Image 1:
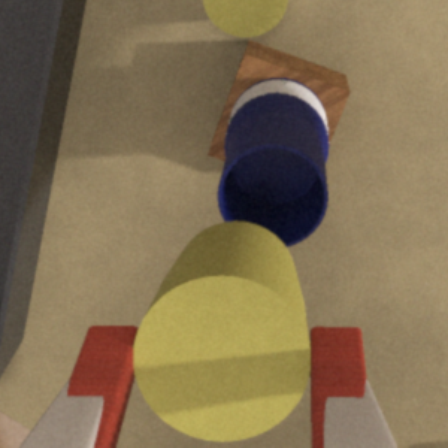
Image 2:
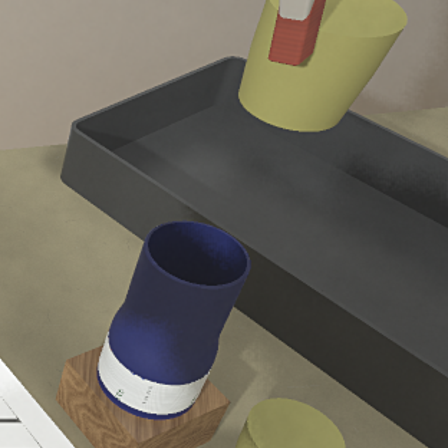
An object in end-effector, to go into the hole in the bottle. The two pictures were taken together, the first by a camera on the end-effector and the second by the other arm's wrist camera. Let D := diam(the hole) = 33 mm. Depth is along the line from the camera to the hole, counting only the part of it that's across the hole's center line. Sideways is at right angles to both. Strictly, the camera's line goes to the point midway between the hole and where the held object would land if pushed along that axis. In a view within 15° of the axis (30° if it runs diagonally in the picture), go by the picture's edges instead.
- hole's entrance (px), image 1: (272, 197)
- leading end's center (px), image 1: (235, 278)
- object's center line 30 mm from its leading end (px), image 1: (222, 356)
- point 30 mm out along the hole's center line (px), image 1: (269, 243)
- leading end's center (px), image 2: (289, 103)
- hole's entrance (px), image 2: (196, 252)
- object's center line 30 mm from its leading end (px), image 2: (334, 9)
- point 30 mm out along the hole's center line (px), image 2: (223, 184)
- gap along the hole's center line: 60.4 mm
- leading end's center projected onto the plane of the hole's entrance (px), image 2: (225, 252)
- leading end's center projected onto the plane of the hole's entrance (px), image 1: (251, 176)
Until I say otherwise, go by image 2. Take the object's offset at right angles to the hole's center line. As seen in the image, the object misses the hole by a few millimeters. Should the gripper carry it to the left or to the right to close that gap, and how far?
To the left, 8.4 mm
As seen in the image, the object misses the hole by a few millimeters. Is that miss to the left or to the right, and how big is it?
To the right, 8.4 mm
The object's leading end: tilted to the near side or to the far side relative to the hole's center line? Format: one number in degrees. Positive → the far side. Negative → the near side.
+0.3
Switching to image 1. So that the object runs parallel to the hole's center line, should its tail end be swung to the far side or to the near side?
far side
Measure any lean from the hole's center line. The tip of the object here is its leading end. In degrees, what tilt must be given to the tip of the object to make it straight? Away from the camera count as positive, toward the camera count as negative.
-2.1°
